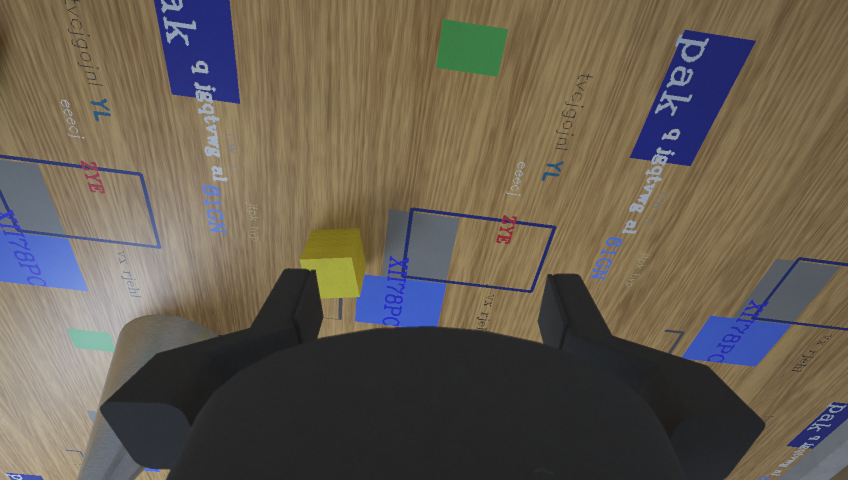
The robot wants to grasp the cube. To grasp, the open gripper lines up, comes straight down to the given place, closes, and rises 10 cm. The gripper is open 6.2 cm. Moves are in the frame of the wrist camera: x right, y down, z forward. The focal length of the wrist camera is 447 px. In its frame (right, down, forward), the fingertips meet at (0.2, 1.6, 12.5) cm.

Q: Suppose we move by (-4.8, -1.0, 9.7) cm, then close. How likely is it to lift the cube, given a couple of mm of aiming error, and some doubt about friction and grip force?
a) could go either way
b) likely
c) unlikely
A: b
